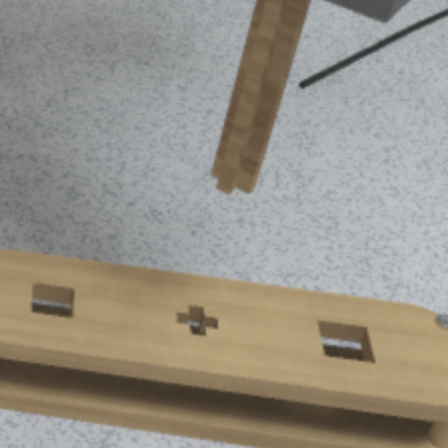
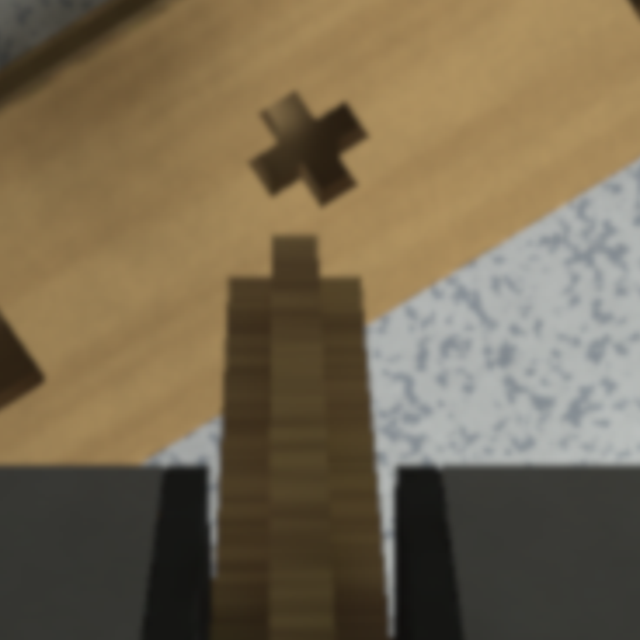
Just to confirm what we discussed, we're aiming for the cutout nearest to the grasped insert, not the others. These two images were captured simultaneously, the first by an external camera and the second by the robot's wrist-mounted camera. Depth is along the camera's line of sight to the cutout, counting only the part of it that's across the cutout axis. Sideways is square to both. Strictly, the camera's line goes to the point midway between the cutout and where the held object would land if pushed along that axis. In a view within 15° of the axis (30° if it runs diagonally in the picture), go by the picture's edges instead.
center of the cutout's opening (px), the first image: [197, 320]
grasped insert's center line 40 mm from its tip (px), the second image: [299, 546]
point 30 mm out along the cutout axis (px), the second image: [309, 253]
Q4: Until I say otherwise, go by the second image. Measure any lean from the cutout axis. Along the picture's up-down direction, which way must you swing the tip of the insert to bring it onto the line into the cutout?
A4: Downward
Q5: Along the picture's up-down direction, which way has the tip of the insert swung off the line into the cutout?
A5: Upward
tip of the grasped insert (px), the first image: [232, 181]
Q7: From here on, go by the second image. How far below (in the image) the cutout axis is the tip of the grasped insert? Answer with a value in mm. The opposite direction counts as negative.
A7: +0.1
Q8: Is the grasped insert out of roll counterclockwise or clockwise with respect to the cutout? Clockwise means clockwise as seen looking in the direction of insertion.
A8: clockwise
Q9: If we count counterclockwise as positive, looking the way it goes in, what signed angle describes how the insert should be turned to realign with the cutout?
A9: 33°
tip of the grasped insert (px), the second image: [294, 297]
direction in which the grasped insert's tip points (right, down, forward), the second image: [-0.01, -0.31, 0.95]
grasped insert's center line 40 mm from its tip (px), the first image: [278, 16]
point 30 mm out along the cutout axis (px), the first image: [226, 220]
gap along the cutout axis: 40.2 mm
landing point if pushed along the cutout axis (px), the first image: [193, 318]
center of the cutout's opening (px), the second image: [308, 149]
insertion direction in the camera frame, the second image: [0.00, -0.27, 0.96]
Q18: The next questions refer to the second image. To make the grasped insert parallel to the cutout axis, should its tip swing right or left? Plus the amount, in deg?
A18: 0°
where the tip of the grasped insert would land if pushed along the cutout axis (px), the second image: [296, 150]
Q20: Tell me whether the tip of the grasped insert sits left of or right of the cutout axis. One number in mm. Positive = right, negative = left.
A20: -1.0
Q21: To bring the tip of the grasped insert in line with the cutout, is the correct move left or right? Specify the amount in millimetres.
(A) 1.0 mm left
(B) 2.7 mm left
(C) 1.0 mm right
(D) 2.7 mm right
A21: C
